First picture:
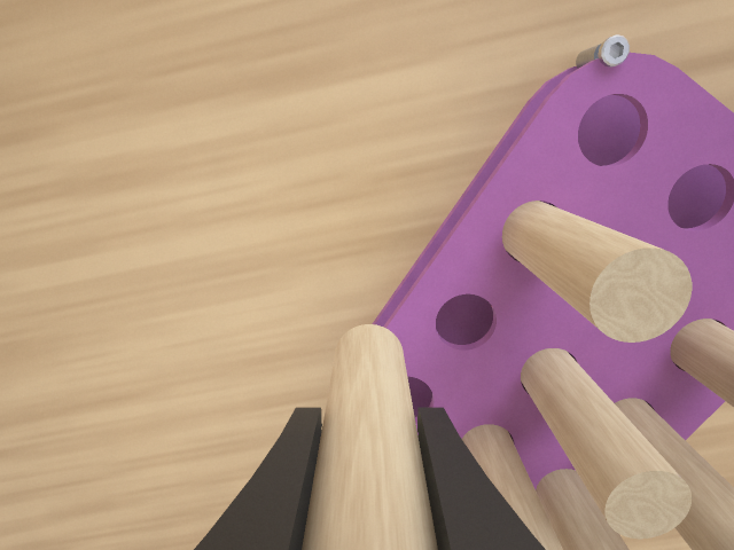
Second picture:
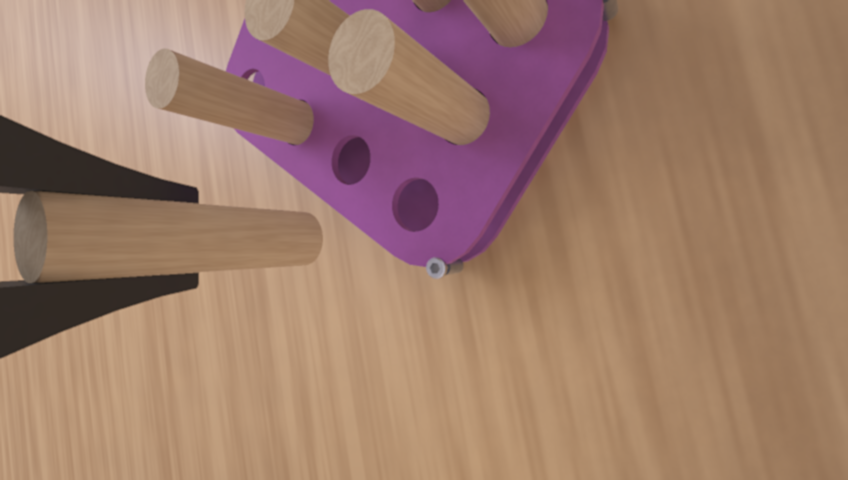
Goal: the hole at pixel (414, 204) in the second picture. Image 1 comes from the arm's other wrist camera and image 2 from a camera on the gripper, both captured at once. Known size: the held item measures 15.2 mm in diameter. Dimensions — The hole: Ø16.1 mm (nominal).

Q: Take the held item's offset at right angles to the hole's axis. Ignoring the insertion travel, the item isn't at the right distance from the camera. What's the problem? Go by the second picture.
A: It's too far from the camera.
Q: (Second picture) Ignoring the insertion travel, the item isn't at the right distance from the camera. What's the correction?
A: Bring it closer to the camera.
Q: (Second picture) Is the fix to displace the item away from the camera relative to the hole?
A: No
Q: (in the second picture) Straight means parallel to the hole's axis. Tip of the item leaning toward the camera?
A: Yes
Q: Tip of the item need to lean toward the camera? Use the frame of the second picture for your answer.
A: No
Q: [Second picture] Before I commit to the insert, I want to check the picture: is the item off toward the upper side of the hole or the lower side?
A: It's off toward the lower side in the picture.
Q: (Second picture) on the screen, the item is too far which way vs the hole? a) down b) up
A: a
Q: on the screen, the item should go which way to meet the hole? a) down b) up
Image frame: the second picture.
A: b
